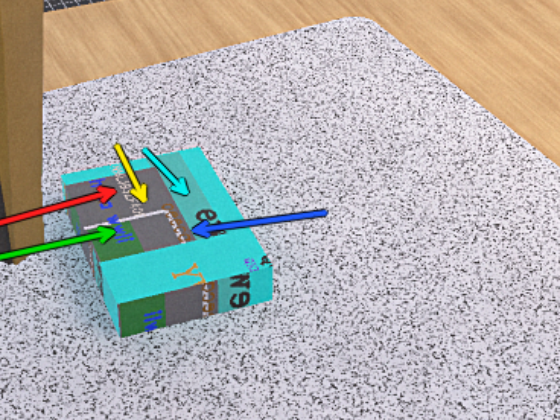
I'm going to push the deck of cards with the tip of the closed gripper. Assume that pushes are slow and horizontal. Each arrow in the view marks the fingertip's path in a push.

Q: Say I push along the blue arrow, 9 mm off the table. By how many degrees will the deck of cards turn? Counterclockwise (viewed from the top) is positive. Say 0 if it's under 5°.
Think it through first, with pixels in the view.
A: The push goes from (324, 212) to (194, 230).
In the view, it goes mostly left.
The center of mass is at (162, 235).
The push's line passes through the center of mass.
Pushing left, through the center of mass, slides it with almost no turn.
Answer: 0
